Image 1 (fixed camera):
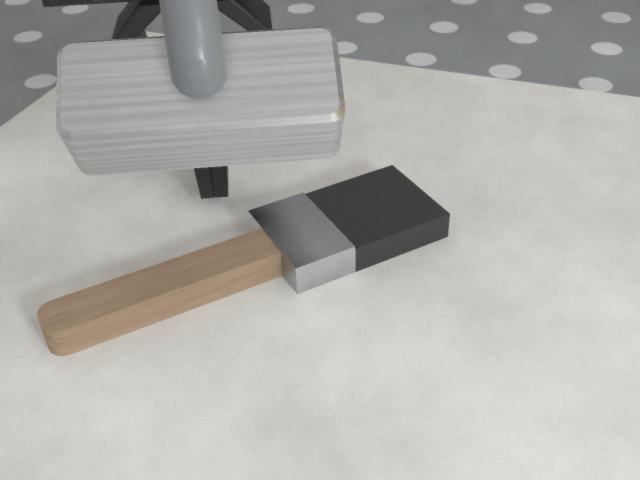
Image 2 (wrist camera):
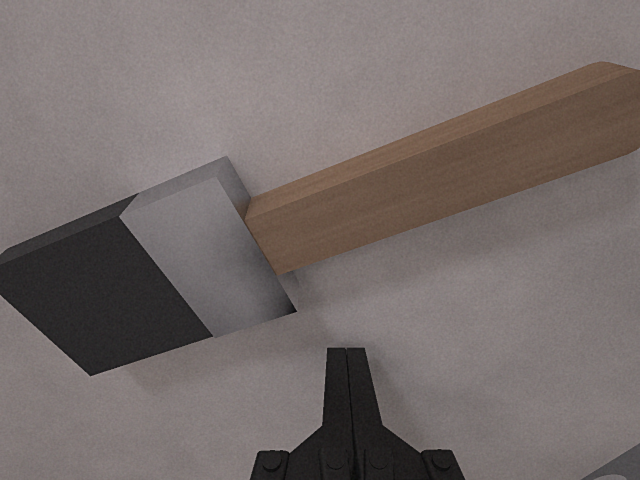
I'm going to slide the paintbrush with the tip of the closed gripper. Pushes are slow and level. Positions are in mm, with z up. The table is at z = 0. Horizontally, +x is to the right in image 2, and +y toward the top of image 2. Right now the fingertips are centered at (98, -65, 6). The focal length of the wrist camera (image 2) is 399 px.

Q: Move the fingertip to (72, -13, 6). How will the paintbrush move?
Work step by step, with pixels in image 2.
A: The push goes from (344, 371) to (253, 244).
In image 2, it goes mostly up.
The center of mass is at (250, 242).
The push's line passes through the center of mass.
Pushing up, through the center of mass, slides it with almost no turn.
Answer: It slides along with almost no turn.

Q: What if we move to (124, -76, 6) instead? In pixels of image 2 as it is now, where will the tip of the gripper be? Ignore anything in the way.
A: (417, 392)
